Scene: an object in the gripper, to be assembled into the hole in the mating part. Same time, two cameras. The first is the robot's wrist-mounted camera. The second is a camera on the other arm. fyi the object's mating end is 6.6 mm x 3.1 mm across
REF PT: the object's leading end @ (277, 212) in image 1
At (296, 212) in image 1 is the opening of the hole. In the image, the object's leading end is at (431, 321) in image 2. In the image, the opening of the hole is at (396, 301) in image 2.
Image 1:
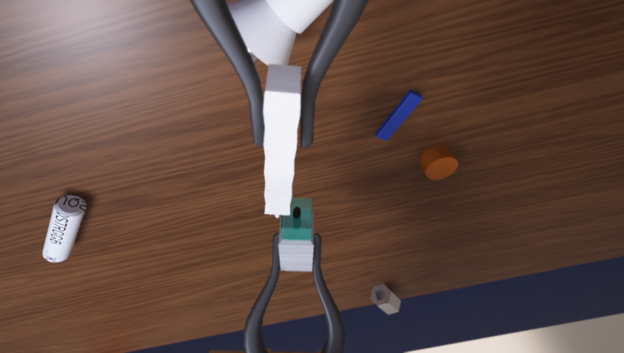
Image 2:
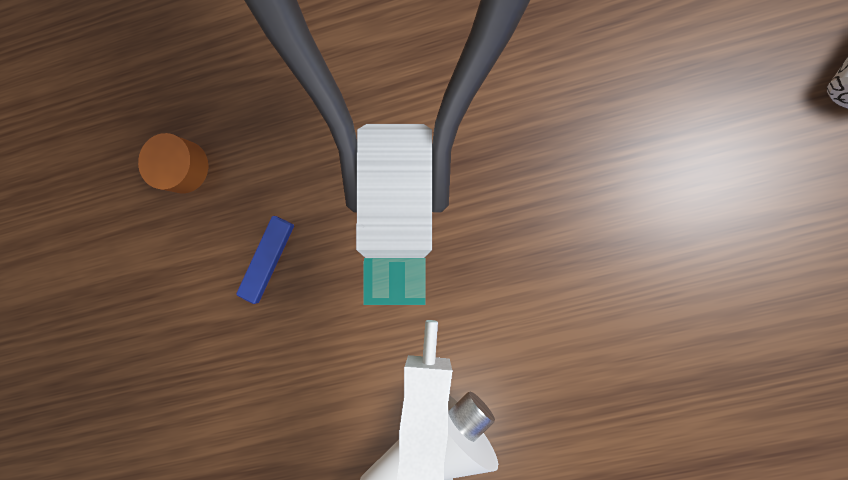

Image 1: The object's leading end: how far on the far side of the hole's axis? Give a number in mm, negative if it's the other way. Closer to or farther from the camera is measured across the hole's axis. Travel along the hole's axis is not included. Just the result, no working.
-2.6

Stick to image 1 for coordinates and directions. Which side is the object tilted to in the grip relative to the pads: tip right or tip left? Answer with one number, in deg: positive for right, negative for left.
-4

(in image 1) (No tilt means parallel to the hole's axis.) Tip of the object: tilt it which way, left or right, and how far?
4° to the right

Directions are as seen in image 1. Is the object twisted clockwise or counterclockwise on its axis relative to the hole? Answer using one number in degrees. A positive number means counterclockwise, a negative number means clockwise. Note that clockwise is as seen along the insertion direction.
+1

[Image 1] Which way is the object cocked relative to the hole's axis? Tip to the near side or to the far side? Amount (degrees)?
Far side, 3°

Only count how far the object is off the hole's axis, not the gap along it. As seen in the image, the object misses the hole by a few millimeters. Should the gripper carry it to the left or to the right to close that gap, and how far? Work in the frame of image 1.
To the right, 9.2 mm

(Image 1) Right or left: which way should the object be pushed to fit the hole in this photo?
It should be pushed to the right.
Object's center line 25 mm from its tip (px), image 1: (279, 179)
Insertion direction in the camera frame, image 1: [-0.03, 0.67, 0.74]
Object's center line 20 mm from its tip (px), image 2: (425, 403)
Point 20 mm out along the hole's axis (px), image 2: (396, 379)
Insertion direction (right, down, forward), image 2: [0.00, -1.00, 0.05]
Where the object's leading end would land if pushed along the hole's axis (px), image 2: (431, 302)
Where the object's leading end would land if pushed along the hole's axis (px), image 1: (278, 217)

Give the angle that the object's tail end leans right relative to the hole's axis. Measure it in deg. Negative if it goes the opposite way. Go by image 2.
-4

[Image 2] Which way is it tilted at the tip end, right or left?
right
